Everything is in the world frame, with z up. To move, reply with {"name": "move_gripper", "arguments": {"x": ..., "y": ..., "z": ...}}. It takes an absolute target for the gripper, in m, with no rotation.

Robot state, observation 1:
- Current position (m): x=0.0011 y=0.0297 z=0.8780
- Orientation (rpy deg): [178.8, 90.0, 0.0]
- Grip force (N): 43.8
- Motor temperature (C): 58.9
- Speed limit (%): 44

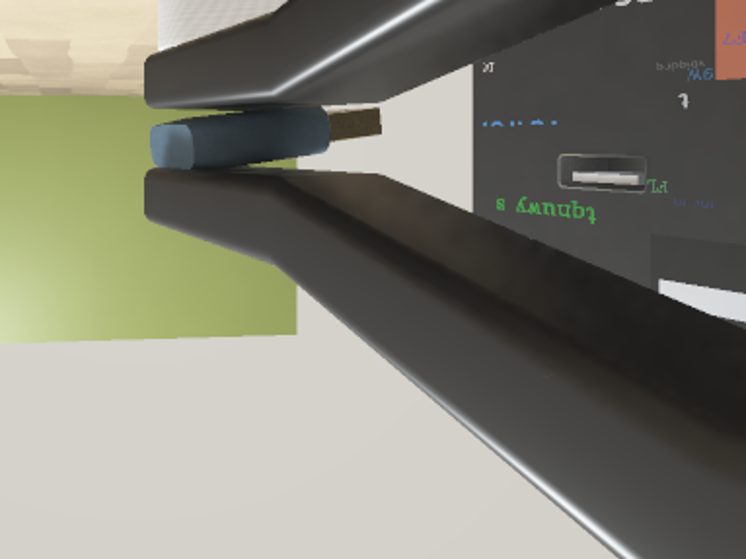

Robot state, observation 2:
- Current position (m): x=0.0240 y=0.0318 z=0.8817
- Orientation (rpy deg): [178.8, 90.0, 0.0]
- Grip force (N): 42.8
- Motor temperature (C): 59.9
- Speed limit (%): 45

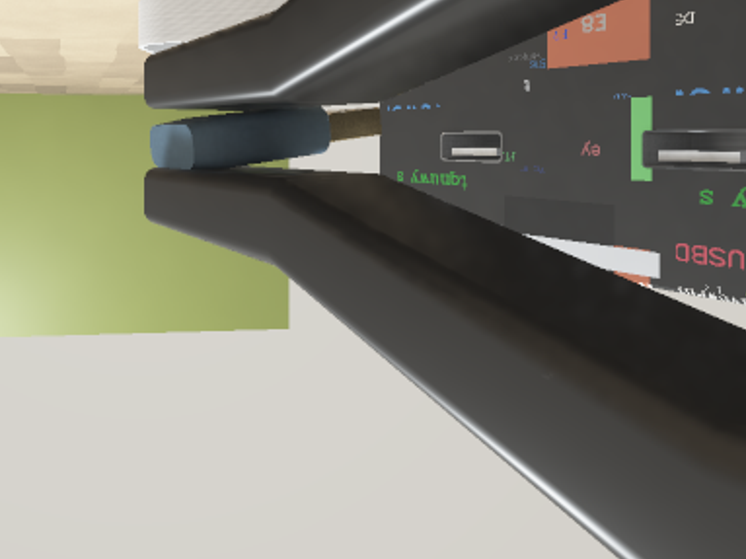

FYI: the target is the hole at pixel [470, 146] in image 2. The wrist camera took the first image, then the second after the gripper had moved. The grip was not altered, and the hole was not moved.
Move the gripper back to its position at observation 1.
{"name": "move_gripper", "arguments": {"x": 0.0011, "y": 0.0297, "z": 0.8780}}

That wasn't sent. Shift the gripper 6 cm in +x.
{"name": "move_gripper", "arguments": {"x": 0.0840, "y": 0.0318, "z": 0.8817}}
